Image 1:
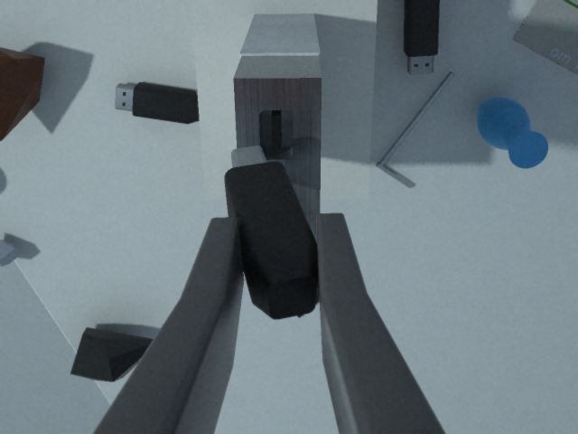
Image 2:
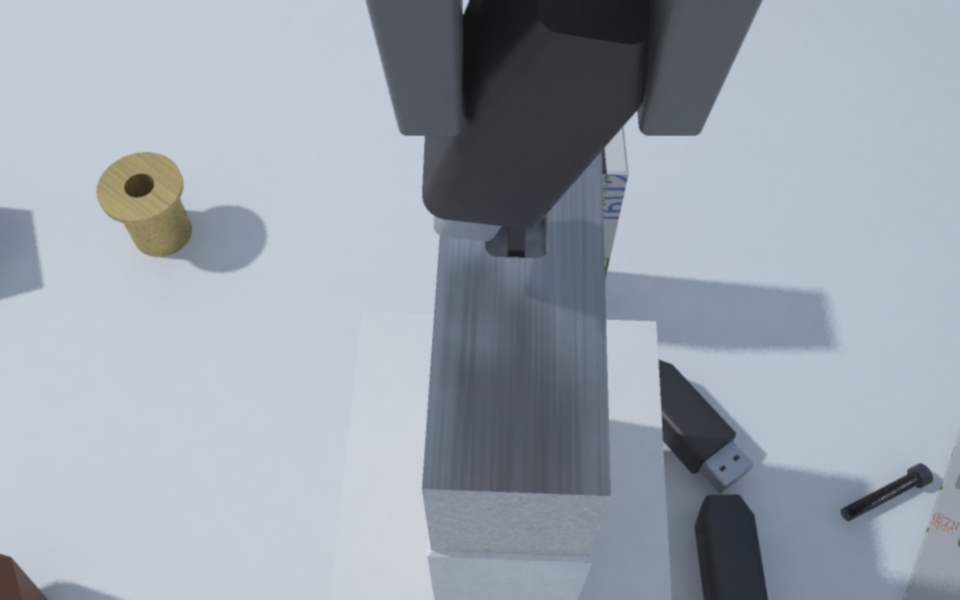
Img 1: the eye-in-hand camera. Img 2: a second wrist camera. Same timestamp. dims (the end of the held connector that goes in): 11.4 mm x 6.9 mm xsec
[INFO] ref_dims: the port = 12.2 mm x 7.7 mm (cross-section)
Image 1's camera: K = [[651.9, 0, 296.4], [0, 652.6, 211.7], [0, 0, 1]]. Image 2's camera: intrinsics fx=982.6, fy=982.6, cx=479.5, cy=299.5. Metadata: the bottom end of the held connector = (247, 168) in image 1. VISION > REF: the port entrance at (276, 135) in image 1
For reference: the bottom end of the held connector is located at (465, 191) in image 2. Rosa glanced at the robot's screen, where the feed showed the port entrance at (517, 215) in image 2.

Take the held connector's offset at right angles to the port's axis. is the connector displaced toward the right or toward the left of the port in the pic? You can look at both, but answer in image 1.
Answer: toward the left
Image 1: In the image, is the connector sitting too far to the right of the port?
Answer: No
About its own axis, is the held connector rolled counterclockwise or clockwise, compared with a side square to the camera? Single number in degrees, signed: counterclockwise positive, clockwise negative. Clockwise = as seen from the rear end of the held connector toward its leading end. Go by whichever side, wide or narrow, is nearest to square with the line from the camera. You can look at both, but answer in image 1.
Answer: -12
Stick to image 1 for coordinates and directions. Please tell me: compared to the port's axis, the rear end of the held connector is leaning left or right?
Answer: right
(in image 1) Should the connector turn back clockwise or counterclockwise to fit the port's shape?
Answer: clockwise
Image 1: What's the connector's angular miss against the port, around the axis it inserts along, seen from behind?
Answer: 2 degrees counterclockwise
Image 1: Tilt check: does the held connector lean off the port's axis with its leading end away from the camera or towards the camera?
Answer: towards
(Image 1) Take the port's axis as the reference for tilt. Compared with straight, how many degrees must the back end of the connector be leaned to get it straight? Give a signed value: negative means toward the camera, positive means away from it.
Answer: -11°
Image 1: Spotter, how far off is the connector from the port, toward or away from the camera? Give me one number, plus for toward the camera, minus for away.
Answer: -5.0 mm
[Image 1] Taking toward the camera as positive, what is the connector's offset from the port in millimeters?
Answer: -5.0 mm
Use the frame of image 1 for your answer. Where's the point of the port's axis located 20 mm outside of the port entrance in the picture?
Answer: (273, 166)
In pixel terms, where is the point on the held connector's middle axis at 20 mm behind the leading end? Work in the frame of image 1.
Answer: (266, 223)
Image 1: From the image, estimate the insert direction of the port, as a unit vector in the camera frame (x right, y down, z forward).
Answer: [0.00, -0.43, 0.90]
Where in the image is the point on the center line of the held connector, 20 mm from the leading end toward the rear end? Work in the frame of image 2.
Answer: (513, 111)
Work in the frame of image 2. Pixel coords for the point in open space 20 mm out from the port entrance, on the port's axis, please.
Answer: (524, 107)
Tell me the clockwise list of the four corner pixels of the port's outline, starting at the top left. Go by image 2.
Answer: (487, 174), (549, 176), (548, 258), (484, 256)
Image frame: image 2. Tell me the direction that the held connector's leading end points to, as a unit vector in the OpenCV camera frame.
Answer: [-0.24, 0.26, 0.93]
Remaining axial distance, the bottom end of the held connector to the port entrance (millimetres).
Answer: 10.4 mm
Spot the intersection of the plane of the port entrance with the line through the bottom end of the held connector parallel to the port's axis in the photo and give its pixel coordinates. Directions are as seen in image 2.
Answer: (466, 242)
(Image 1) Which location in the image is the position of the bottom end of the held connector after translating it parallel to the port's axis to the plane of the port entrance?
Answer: (250, 152)
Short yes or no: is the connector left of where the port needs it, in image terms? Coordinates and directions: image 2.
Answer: Yes
